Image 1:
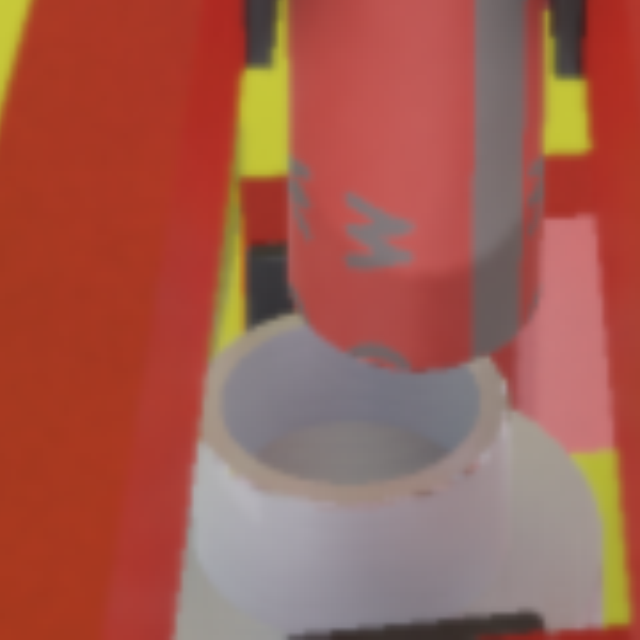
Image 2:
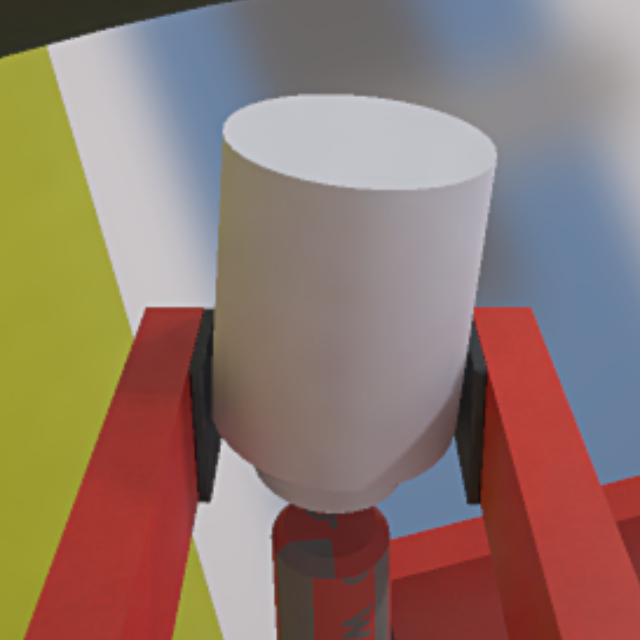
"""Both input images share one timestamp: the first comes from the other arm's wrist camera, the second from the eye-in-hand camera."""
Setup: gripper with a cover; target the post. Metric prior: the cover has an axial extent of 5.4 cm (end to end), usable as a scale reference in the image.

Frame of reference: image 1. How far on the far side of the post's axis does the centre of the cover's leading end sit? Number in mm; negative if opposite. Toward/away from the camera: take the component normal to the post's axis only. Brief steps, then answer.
Image 1: leading end at (350,397), post at (414,302)
Image 2: leading end at (327,459), post at (330,522)
Let g be the gap along the axis, d the offset away from image 1's camera, and s the offset to the right in image 1
s ≈ -4.8 mm
In image 1 it looks 6.5 mm out along the axis: 0.79 g - 0.61 d - 0.01 s = 6.5
In image 2 it looks -0.2 mm across the axis (right is positive): -0.99 d + 0.11 s = -0.2
Solving: g = 7.9 mm, d = -0.3 mm
Answer: -0.3
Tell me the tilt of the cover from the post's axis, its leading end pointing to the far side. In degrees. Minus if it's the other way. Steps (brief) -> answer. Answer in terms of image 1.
Leading end at (350,397)
10 mm back along its center line: (351,520)
If it were straight, that would be at (350,510)
The difference has a component of 10.4 px to the near side
At about 10.31 px/mm, that's 10.4 / 10.31 = 1.0 mm
Its rear end leans asin(1.0 / 10) = 6° that way, so its leading end points to the far side
Answer: 6
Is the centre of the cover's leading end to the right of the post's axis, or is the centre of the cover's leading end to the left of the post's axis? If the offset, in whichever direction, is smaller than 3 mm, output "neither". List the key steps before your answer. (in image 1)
Leading end at (350,397), post at (414,302)
Gap along the axis ≈ 7.9 mm
Pushed straight on, it lands at (350,305)
Its miss has a component of 64.7 px left
Scale that way ≈ 13.61 px/mm
Offset = 64.7 / 13.61 = 4.8 mm
Answer: left
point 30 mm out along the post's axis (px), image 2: (325,355)
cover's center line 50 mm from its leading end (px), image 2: (356,164)
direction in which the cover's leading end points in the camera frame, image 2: [-0.07, 0.94, 0.33]
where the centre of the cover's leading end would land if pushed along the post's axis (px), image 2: (328,500)
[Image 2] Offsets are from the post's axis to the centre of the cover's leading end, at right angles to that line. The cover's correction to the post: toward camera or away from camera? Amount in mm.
Toward camera, 4.8 mm.
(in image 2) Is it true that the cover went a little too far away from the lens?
Yes
